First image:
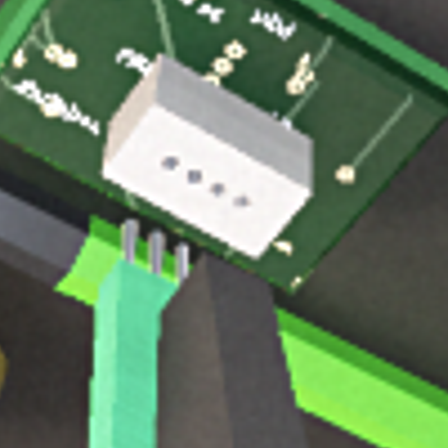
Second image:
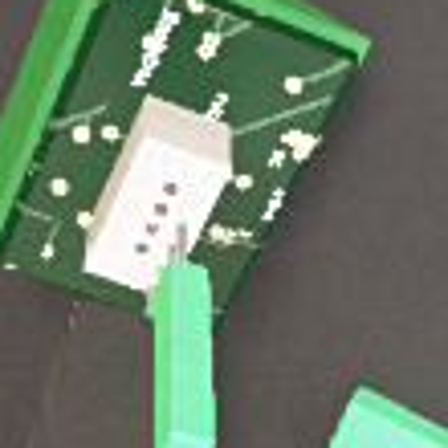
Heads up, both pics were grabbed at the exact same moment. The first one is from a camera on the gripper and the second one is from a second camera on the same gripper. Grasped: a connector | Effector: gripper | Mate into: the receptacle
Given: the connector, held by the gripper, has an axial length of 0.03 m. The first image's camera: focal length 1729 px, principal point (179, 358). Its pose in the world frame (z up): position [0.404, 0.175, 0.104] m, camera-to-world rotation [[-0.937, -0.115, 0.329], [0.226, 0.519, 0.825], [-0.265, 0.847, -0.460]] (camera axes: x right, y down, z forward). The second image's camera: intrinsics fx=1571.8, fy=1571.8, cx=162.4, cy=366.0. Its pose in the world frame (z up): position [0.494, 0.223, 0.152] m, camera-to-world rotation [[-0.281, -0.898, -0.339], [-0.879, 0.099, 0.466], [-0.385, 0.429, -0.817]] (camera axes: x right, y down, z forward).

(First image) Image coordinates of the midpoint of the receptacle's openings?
(206, 183)
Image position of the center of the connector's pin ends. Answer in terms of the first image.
(169, 242)
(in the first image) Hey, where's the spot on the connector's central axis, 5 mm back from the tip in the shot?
(169, 278)
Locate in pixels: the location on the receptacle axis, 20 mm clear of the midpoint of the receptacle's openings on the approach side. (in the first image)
(195, 326)
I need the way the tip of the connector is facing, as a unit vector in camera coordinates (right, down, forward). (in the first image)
[0.00, -0.65, 0.76]
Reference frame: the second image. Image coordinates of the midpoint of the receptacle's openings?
(155, 220)
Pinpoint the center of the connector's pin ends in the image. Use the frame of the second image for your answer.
(166, 257)
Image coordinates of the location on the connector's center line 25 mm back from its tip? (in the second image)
(166, 443)
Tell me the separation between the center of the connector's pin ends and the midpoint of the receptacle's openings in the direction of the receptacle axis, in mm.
11.1 mm
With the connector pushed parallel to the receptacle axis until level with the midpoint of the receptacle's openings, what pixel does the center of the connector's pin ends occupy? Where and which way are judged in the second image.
(168, 195)
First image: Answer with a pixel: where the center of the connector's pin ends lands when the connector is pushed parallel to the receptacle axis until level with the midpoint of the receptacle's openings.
(177, 167)
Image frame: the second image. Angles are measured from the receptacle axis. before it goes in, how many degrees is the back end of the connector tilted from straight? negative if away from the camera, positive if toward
-3.2°
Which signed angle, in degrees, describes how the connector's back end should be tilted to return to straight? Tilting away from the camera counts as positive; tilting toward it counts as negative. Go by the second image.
-3.2°
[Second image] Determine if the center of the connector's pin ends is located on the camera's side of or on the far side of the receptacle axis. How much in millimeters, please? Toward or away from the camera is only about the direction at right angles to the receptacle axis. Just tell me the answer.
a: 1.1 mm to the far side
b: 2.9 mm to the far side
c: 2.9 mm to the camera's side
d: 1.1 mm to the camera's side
c
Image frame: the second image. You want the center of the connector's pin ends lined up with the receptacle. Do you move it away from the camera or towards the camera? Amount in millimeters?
away, 2.9 mm
